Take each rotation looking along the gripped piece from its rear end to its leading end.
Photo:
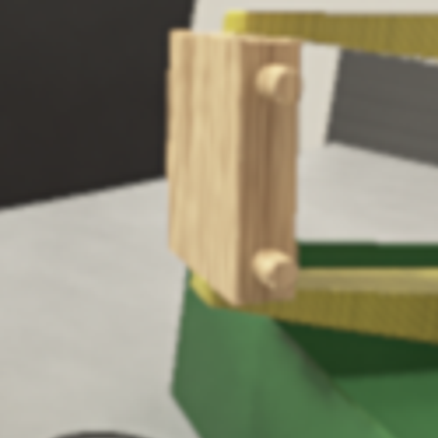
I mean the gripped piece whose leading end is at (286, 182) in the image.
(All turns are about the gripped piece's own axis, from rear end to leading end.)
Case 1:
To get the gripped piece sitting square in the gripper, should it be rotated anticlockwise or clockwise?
Anticlockwise
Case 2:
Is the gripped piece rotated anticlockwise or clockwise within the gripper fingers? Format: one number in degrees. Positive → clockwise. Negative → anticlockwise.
5.8
